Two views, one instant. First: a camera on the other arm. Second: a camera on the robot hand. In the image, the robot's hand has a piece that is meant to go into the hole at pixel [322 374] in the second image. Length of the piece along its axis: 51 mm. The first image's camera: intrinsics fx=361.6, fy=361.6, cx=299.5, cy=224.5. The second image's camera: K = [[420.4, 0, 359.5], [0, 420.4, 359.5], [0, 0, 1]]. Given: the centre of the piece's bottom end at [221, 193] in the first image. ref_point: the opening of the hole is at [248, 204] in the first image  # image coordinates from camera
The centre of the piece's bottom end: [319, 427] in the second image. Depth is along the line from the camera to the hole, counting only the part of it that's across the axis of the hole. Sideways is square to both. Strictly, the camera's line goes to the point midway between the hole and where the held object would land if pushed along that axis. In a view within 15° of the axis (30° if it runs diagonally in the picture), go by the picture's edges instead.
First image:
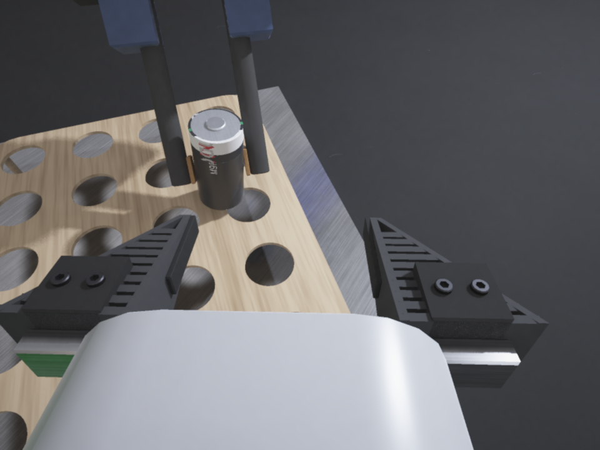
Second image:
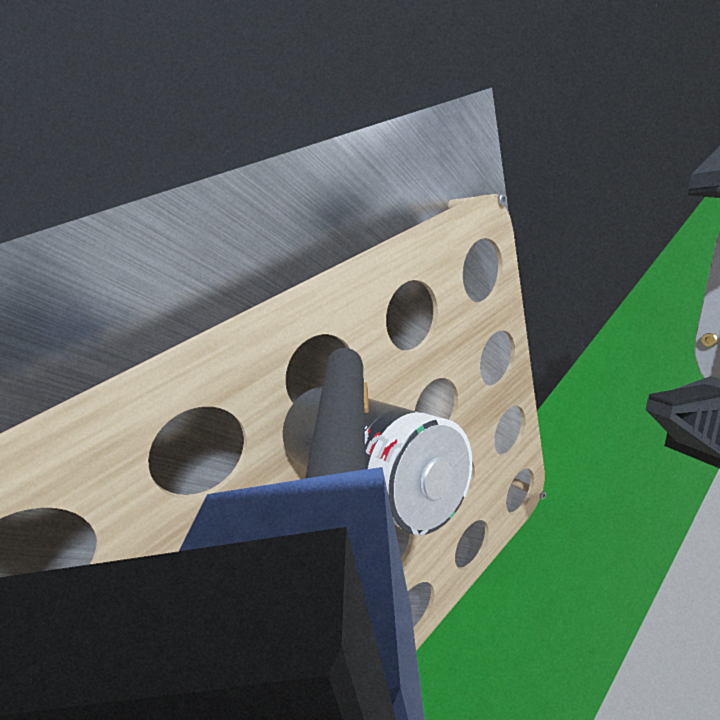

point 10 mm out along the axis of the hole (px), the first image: [246, 193]
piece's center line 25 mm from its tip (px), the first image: [219, 162]
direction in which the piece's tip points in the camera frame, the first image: [-0.12, 0.59, 0.80]
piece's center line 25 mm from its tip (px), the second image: [366, 448]
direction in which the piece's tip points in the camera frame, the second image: [-0.58, -0.09, 0.81]
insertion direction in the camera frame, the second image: [-0.60, -0.19, 0.77]
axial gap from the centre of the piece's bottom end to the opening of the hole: 4.4 mm
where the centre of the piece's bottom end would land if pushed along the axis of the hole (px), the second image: [312, 423]
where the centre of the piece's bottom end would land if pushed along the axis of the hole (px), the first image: [223, 198]
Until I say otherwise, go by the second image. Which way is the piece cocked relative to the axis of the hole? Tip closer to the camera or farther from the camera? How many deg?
4 deg farther
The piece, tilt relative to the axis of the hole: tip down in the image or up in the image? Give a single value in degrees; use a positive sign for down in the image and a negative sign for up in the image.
+4
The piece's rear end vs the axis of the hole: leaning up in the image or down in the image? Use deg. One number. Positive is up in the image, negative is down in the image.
+4
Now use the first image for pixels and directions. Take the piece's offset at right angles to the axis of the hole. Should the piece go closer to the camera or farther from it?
Closer
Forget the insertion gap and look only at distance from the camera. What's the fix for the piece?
Move it toward the camera.
